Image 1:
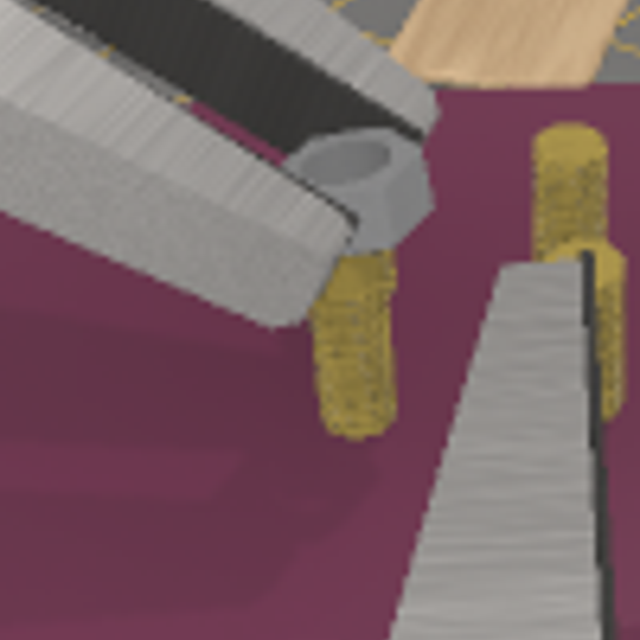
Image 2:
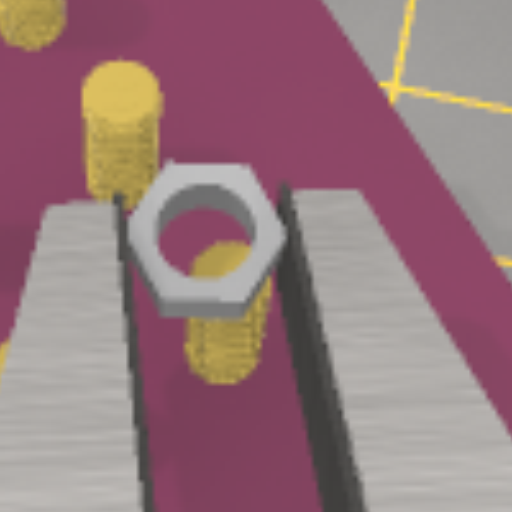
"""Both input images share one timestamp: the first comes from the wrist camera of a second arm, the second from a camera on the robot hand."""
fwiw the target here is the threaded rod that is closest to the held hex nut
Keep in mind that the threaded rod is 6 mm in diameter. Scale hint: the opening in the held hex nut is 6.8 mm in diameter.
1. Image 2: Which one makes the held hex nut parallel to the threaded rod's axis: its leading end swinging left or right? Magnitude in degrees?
1° left
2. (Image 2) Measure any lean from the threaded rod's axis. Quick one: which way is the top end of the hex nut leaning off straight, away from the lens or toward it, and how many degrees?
Toward the lens, 10°
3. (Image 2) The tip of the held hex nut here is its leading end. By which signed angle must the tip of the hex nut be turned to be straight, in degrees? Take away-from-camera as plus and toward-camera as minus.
-10°
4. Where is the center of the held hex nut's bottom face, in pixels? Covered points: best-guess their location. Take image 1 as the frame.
(359, 223)
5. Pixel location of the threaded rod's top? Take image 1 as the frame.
(345, 272)
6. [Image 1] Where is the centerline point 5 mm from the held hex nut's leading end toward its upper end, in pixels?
(345, 163)
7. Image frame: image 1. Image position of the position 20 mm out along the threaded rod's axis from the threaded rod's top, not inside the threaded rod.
(325, 32)
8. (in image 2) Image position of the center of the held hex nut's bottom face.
(204, 253)
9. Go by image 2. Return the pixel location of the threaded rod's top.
(231, 276)
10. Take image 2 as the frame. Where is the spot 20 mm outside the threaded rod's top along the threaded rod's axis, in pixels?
(250, 132)
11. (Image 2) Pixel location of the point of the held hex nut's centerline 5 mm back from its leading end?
(205, 231)
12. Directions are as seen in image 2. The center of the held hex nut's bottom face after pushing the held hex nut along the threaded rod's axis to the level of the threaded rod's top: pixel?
(202, 272)
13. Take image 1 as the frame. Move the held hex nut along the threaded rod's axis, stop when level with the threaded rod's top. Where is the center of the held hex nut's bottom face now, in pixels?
(362, 257)
